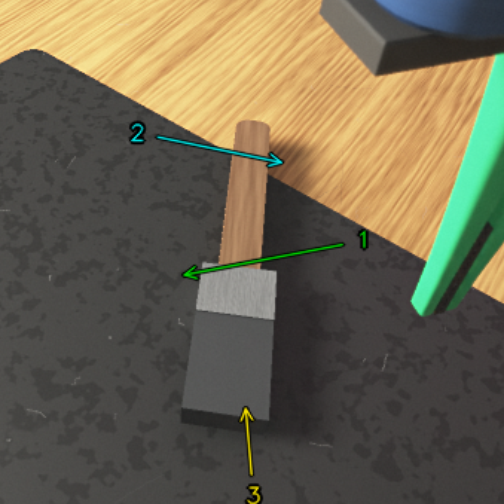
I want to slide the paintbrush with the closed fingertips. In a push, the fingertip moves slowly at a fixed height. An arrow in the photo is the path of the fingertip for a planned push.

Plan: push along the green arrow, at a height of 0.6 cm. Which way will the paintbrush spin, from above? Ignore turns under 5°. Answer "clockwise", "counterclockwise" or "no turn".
counterclockwise
